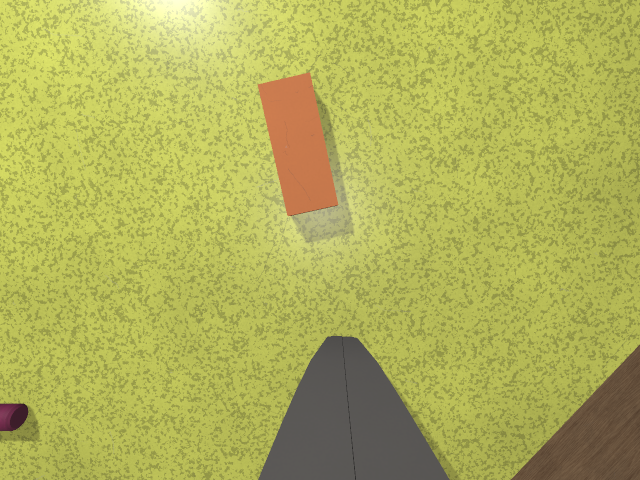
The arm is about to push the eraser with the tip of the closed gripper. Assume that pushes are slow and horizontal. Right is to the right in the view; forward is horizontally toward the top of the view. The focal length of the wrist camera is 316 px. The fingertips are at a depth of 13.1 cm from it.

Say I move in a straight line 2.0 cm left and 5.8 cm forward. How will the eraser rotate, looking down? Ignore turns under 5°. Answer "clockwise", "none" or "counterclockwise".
clockwise

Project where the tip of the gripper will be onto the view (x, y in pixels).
[293, 199]

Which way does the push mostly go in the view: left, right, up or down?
up

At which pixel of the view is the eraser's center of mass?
[299, 148]

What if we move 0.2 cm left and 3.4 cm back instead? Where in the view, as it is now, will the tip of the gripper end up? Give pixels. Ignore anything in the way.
[337, 418]

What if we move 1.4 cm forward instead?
[341, 308]

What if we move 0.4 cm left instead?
[331, 340]

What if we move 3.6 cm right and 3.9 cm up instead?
[474, 393]

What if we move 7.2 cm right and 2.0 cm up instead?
[551, 364]
